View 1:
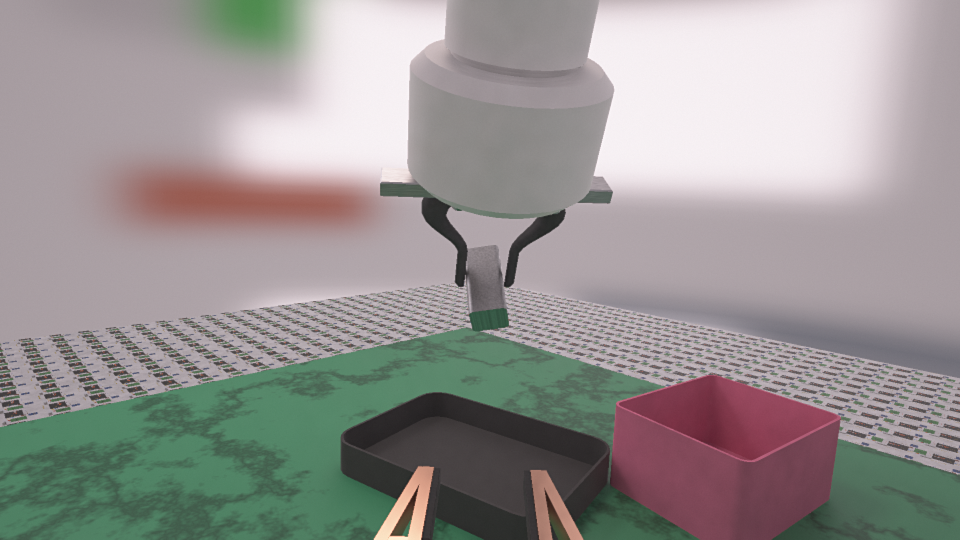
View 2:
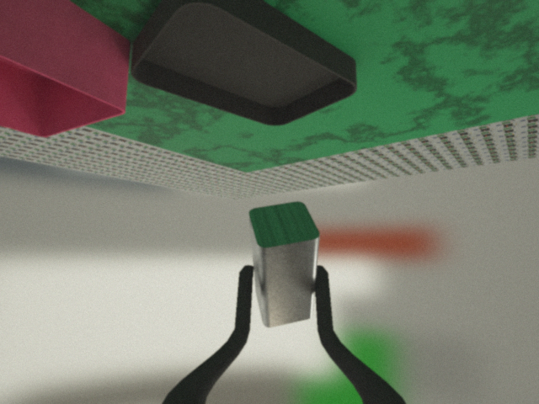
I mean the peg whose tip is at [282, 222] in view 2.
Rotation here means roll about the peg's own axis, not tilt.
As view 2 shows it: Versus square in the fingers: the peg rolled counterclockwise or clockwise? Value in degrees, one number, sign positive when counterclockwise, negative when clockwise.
14

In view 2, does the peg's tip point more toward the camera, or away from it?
toward
